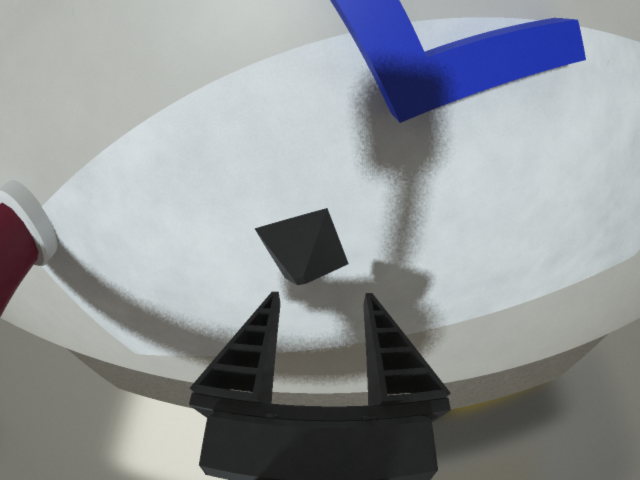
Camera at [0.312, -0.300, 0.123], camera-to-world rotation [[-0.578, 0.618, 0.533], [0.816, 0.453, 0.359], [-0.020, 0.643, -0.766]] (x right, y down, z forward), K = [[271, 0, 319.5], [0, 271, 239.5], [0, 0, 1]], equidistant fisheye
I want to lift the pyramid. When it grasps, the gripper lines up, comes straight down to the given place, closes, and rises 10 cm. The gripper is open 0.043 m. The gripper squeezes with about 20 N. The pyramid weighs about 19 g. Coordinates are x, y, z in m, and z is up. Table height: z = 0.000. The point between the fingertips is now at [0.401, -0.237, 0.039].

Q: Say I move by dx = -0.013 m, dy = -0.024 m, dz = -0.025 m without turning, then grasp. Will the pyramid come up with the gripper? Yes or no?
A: No
